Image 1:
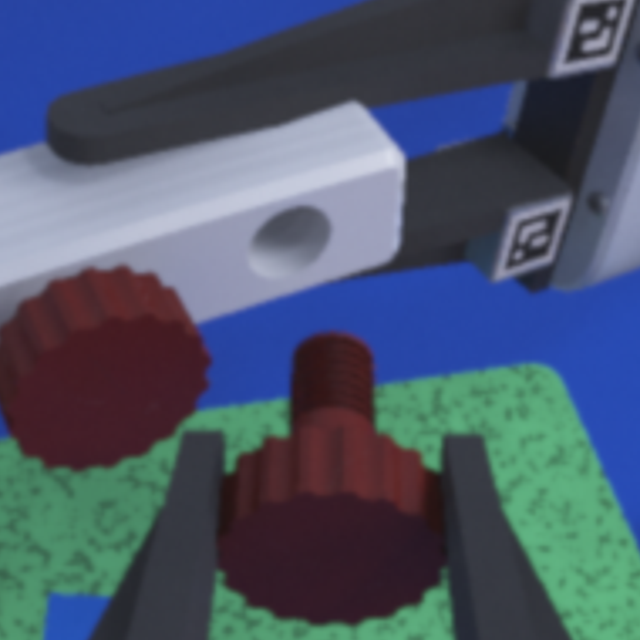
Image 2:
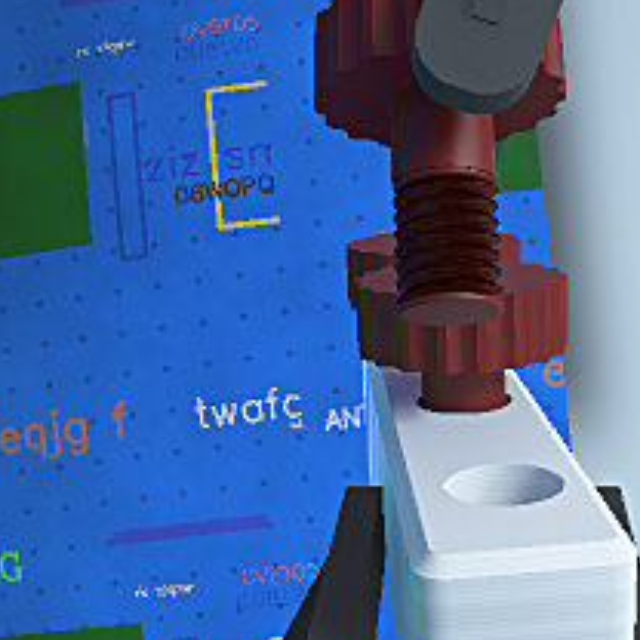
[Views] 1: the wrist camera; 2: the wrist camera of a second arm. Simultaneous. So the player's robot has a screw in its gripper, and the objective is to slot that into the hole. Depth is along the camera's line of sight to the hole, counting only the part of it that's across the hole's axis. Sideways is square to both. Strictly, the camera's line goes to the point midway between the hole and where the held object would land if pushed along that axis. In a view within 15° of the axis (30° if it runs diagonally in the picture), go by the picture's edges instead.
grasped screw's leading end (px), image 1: (332, 358)
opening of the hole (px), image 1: (290, 242)
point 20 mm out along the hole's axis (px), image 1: (350, 331)
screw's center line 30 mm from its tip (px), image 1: (331, 530)
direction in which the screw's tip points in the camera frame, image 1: [0.00, -0.74, 0.68]
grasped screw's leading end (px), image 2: (450, 313)
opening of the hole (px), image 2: (504, 484)
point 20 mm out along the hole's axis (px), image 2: (501, 308)
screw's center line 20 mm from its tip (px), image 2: (442, 143)
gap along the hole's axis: 19.3 mm
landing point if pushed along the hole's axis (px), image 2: (455, 480)
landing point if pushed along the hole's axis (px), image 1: (276, 272)
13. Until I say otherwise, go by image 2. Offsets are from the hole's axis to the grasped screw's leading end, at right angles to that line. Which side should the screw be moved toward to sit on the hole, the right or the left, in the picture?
right
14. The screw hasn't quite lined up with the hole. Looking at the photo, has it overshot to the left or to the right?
It has overshot to the left.
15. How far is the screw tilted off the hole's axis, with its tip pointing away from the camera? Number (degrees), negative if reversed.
-26
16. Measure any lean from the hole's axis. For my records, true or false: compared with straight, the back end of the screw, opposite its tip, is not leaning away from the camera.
False
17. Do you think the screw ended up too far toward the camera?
No
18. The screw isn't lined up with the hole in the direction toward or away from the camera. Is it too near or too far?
Too far
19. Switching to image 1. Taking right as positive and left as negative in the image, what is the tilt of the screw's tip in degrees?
23°
